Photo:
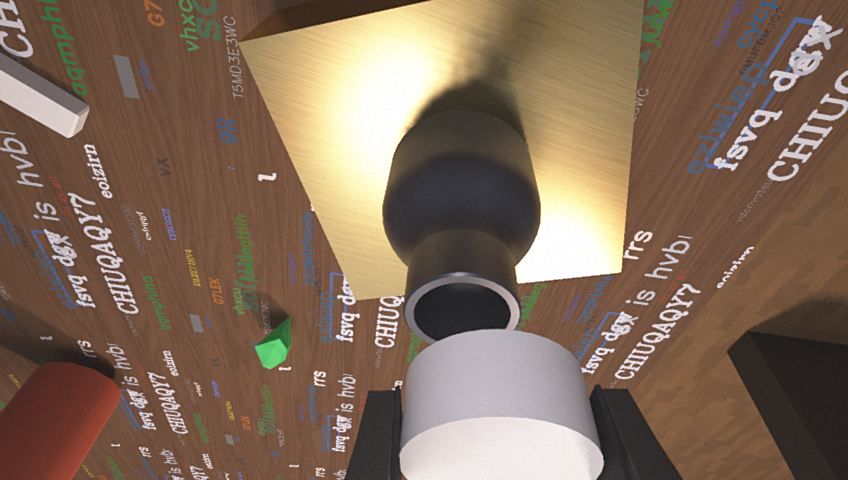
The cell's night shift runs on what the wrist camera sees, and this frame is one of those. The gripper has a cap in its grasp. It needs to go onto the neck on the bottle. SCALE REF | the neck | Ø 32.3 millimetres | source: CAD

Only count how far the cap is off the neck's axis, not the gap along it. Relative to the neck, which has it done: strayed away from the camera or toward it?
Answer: toward
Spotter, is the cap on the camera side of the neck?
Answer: Yes
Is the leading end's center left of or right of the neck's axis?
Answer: right
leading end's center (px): (493, 383)
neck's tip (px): (461, 316)
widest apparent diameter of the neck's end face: 114 px
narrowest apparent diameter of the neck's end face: 74 px
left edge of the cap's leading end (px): (407, 383)
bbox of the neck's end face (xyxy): [405, 276, 519, 350]
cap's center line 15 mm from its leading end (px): (497, 453)
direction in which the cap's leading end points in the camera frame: [0.05, -0.65, 0.76]
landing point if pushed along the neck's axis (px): (487, 292)
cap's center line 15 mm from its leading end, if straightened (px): (497, 453)
